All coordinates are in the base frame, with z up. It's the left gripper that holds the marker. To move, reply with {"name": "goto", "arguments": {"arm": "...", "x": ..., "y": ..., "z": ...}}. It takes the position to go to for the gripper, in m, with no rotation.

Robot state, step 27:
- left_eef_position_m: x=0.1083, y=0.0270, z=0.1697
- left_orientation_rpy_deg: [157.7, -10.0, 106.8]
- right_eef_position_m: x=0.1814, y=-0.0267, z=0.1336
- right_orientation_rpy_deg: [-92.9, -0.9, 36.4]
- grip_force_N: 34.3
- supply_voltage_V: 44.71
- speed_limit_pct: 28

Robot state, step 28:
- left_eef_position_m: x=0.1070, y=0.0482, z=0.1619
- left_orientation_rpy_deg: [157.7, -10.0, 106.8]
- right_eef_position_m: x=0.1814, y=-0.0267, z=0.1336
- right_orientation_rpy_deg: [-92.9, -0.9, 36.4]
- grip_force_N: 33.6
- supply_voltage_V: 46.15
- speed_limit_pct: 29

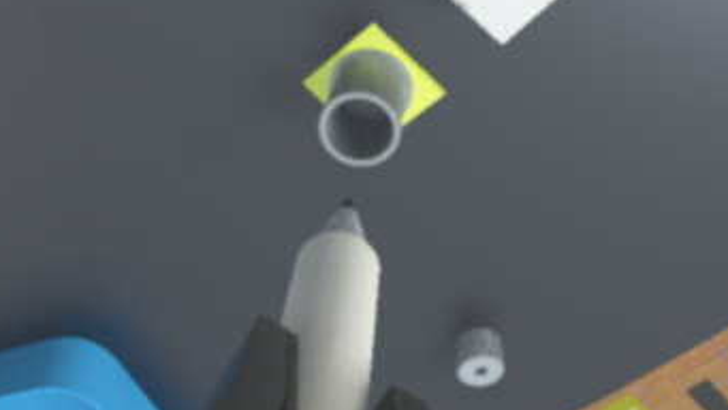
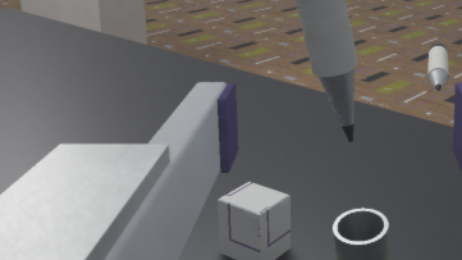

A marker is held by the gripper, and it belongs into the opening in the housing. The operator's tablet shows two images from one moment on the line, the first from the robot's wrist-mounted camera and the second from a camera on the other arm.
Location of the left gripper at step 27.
x=0.1083, y=0.0270, z=0.1697
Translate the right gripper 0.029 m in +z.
{"name": "goto", "arguments": {"arm": "right", "x": 0.1814, "y": -0.0267, "z": 0.1626}}
